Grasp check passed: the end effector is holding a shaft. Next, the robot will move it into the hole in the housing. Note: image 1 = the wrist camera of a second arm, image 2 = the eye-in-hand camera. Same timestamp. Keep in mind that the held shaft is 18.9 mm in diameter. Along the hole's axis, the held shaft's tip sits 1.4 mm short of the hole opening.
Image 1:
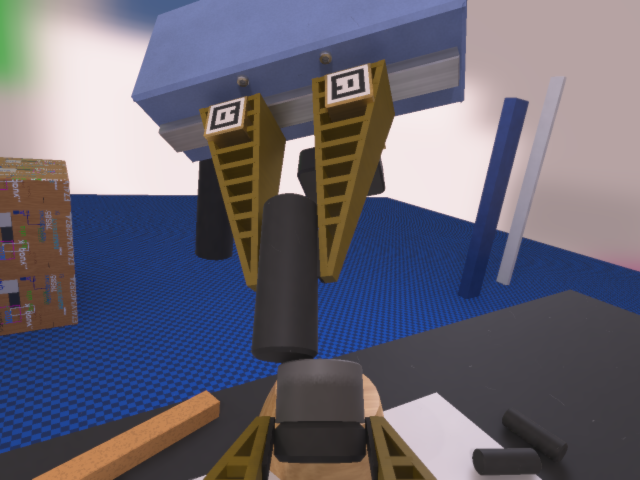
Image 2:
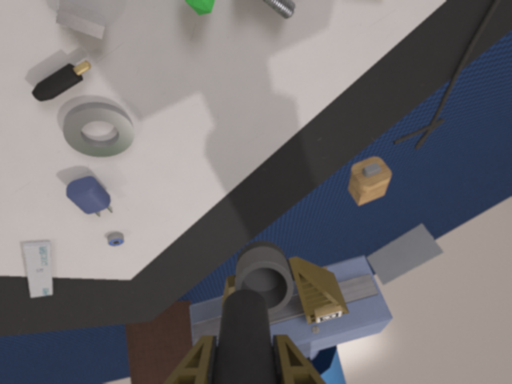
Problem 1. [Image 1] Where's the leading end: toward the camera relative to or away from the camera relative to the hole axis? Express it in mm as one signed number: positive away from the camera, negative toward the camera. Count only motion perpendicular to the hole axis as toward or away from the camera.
-5
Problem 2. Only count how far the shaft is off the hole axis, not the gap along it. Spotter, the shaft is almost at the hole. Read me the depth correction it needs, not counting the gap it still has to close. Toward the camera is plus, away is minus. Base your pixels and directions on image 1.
-5 mm
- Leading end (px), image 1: (284, 357)
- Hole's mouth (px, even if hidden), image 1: (320, 366)
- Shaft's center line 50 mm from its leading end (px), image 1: (290, 208)
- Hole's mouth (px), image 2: (264, 288)
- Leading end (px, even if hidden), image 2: (244, 307)
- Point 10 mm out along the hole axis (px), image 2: (265, 302)
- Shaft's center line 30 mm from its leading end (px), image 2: (244, 364)
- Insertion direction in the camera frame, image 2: [-0.03, -0.23, 0.97]
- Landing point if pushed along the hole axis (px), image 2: (244, 305)
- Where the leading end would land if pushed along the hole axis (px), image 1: (284, 363)
